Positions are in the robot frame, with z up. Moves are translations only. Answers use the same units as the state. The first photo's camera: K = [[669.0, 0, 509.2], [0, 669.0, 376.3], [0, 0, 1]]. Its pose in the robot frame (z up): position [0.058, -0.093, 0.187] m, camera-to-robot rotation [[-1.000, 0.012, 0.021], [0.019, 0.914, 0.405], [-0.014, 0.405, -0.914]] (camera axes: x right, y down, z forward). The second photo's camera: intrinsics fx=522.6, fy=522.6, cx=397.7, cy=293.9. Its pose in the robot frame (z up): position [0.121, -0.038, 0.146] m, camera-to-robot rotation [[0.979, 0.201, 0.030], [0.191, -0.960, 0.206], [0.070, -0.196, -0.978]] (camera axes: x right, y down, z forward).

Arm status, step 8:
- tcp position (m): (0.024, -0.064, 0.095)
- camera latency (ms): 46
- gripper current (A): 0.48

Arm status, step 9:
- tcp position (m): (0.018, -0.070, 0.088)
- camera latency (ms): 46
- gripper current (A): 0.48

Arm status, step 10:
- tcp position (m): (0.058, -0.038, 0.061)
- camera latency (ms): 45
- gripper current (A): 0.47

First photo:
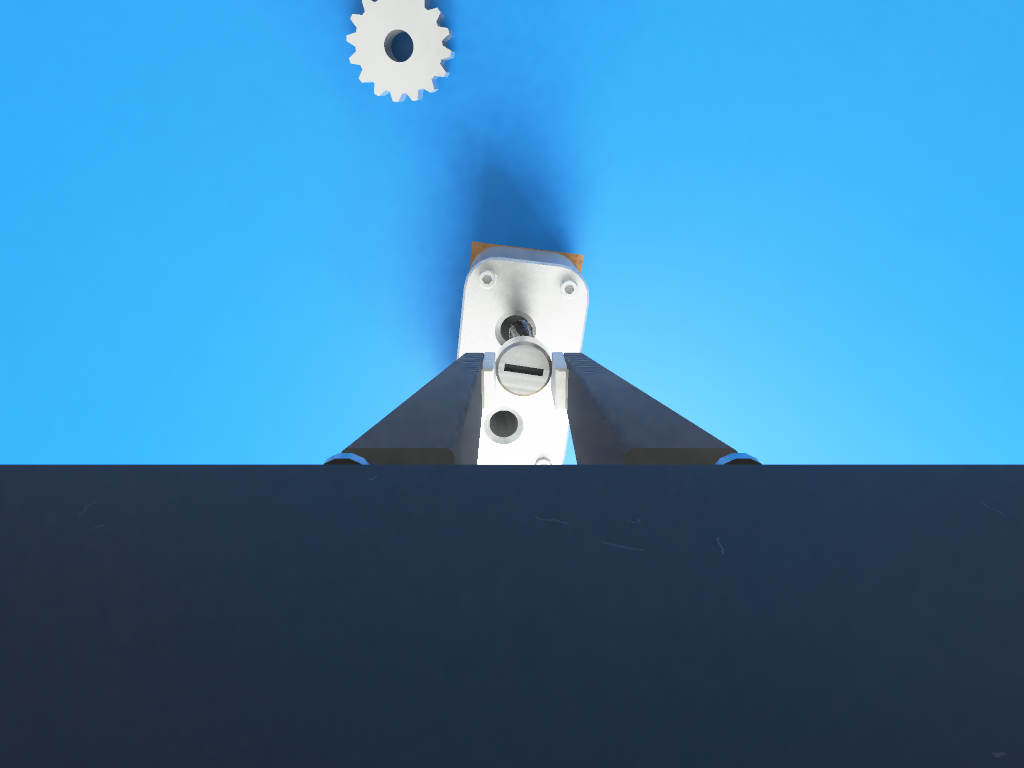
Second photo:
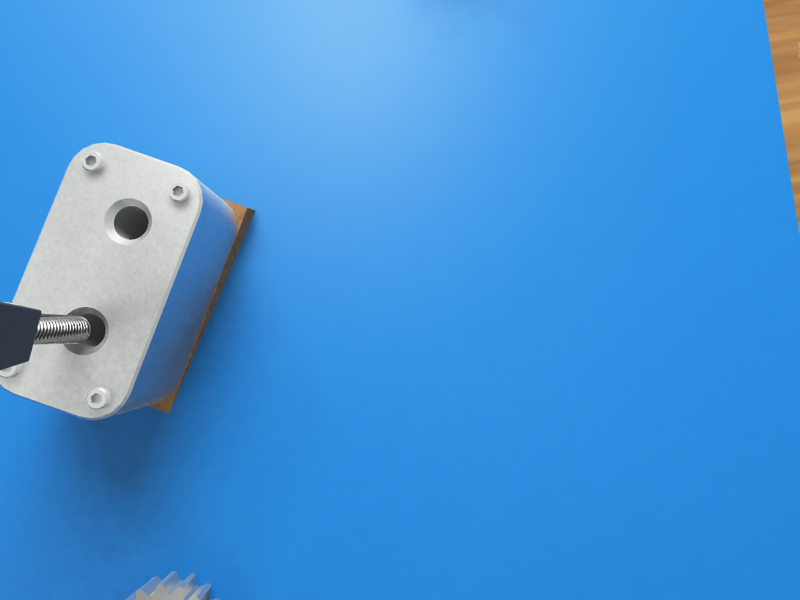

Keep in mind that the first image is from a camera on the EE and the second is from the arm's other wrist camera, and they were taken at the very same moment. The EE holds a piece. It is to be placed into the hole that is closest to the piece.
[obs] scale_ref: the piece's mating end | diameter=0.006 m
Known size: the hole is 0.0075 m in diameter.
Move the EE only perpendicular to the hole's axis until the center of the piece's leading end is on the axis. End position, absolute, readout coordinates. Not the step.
(0.059, -0.038, 0.061)
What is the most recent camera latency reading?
45 ms
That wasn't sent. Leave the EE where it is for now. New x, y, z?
(0.058, -0.038, 0.061)
